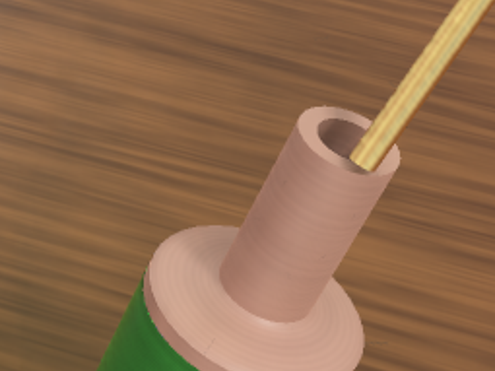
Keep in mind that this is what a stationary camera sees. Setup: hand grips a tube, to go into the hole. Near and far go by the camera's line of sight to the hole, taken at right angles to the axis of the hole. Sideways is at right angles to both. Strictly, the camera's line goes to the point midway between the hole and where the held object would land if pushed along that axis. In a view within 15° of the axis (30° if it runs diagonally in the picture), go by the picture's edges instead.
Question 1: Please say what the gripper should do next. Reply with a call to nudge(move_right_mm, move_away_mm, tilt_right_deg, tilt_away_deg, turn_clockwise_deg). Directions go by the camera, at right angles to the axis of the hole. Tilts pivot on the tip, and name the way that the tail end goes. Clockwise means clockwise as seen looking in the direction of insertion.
nudge(-3.2, 6.0, -5, -21, 0)

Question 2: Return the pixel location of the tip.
(361, 163)

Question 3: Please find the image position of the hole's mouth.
(349, 140)

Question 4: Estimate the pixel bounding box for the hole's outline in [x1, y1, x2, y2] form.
[316, 118, 381, 162]

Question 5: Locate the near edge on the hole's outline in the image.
(340, 155)

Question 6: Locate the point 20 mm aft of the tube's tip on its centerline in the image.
(445, 44)

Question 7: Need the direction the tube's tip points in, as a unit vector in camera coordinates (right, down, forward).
[-0.45, 0.81, 0.38]

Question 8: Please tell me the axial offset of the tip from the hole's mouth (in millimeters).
1.1 mm

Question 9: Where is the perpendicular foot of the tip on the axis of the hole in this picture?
(352, 134)

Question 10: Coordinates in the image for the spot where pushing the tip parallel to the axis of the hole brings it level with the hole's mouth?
(358, 169)
